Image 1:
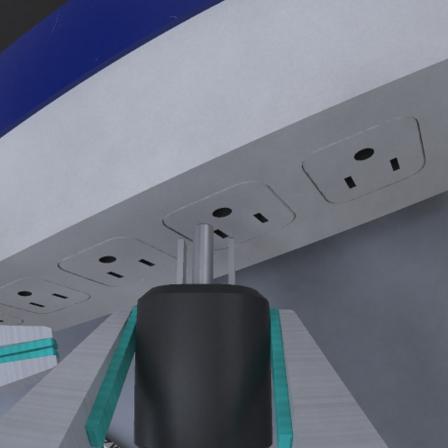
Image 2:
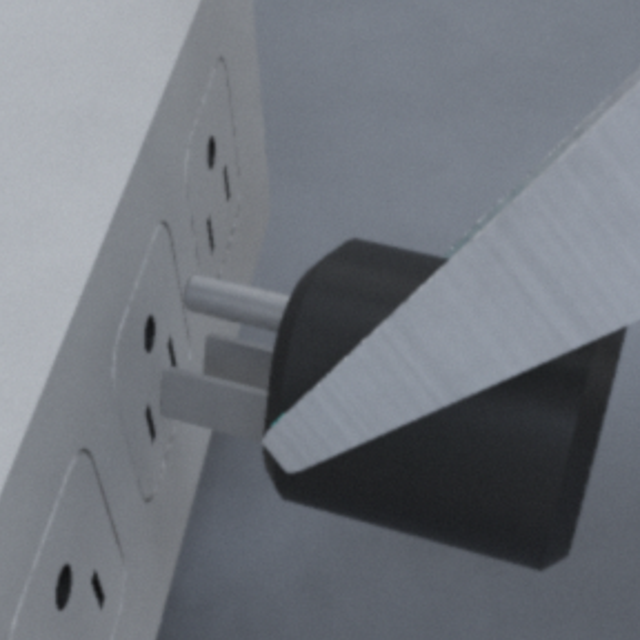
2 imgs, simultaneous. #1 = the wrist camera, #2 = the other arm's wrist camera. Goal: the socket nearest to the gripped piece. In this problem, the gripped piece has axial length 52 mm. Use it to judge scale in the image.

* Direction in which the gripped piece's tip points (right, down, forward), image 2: [-0.95, -0.24, 0.21]
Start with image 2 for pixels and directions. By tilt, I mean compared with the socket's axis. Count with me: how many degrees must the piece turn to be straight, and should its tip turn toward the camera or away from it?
8 degrees, toward the camera.
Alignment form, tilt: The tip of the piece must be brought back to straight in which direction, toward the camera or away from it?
The tip must be brought back 8° toward the camera.
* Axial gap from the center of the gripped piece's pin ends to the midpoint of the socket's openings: 6.4 mm
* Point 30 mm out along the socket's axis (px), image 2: (376, 383)
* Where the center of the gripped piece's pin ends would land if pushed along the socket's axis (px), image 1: (201, 211)
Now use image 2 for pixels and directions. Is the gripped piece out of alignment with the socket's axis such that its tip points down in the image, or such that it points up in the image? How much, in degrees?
Up, 9°
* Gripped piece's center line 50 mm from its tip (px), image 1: (204, 442)
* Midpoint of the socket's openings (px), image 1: (232, 220)
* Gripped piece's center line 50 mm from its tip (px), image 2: (578, 432)
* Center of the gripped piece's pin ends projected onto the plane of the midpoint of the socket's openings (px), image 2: (137, 330)
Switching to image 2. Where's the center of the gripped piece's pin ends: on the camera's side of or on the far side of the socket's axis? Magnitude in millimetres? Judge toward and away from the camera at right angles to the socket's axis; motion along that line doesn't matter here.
Camera's side, 10.0 mm
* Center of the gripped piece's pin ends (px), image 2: (187, 335)
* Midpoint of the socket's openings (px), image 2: (156, 364)
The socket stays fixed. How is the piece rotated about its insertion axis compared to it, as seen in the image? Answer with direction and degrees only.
clockwise 25 degrees
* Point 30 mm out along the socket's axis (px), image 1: (255, 327)
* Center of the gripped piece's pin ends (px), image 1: (205, 234)
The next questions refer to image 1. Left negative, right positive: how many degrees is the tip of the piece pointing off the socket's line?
11°
